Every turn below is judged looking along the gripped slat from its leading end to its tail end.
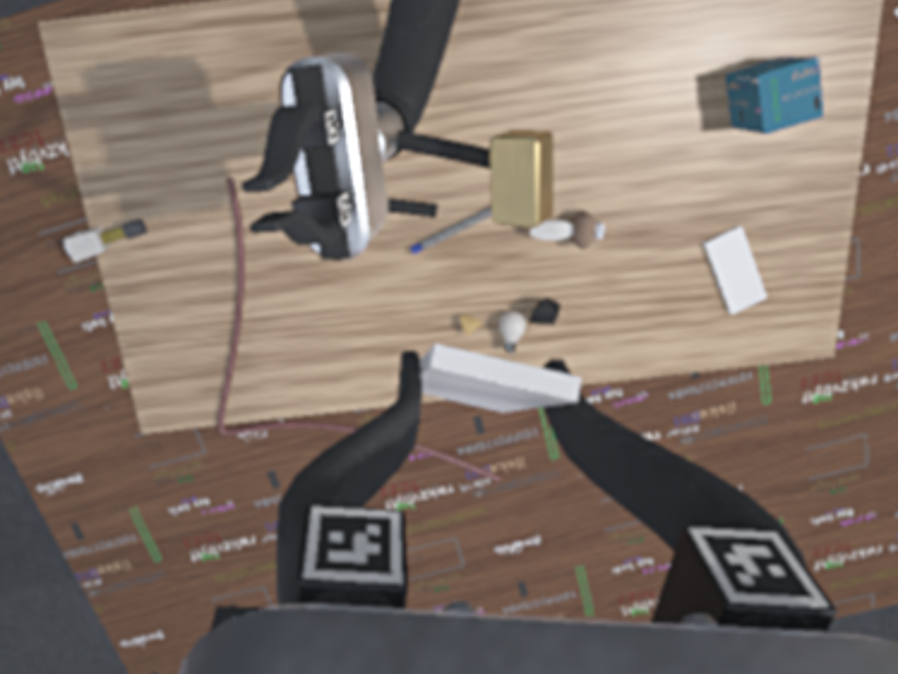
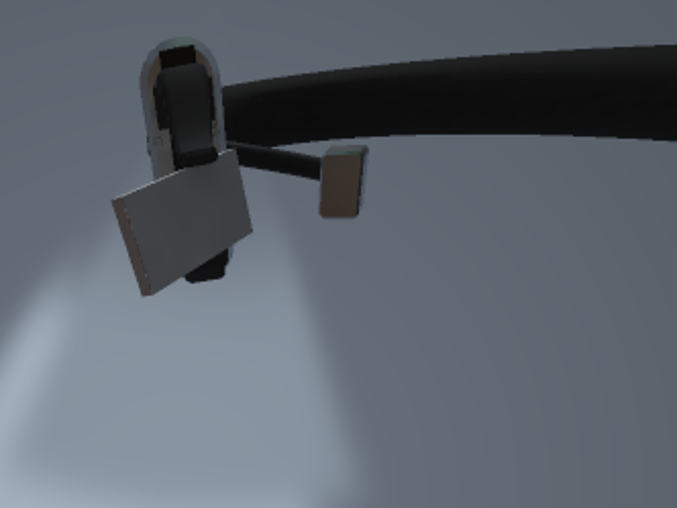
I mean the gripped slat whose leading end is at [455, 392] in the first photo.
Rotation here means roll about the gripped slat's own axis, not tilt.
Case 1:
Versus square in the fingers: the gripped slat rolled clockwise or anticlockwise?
Anticlockwise
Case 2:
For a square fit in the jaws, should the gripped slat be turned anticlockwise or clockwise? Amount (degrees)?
10° clockwise
